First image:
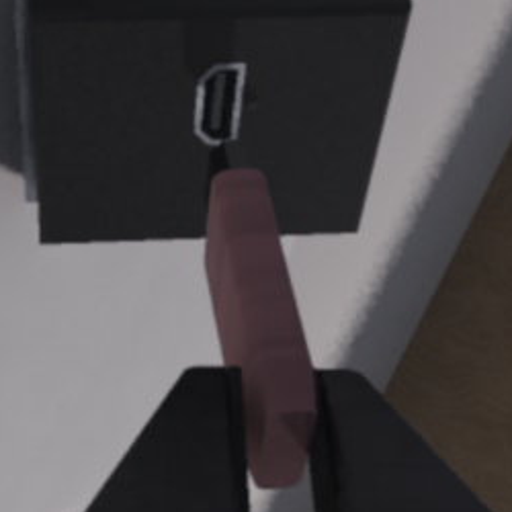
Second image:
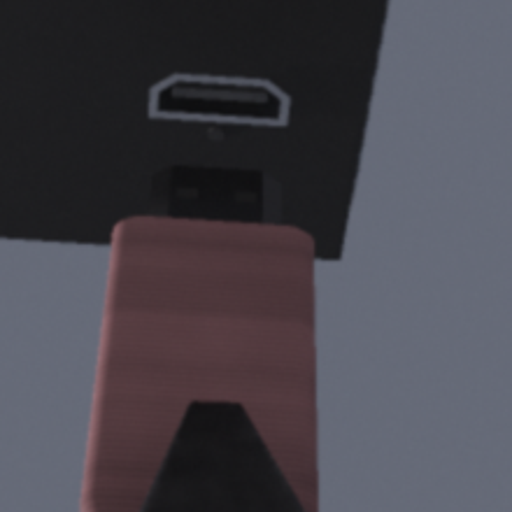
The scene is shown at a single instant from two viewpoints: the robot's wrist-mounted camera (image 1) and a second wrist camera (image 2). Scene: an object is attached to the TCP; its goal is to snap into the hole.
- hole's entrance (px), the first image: (218, 105)
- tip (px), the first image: (222, 173)
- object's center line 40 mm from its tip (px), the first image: (273, 402)
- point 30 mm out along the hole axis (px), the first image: (245, 250)
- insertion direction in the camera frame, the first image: [-0.07, -0.72, 0.69]
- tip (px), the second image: (216, 180)
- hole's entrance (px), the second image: (219, 99)
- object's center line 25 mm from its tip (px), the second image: (206, 369)
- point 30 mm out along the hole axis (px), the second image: (210, 292)
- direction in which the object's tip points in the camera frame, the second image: [0.04, -0.70, 0.71]
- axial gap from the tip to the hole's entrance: 15.1 mm
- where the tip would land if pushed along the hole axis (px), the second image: (220, 90)
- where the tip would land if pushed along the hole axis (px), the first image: (210, 105)
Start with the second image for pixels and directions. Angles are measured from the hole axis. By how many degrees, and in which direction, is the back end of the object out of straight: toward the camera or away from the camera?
2°, away from the camera
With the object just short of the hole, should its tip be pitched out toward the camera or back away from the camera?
Back away from the camera
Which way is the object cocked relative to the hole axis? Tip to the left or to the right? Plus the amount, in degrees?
0°
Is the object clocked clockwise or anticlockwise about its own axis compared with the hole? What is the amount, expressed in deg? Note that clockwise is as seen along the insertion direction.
0°
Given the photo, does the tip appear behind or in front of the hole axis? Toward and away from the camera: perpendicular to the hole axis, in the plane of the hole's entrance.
in front
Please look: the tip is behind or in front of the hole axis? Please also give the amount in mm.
in front, 1.3 mm
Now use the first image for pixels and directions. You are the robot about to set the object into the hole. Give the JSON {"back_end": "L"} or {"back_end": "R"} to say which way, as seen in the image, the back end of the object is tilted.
{"back_end": "R"}
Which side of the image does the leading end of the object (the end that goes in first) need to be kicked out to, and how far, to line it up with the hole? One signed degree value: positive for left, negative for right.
-2°
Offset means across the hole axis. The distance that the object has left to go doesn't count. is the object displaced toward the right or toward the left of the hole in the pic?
toward the left
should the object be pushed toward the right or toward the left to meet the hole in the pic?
toward the right
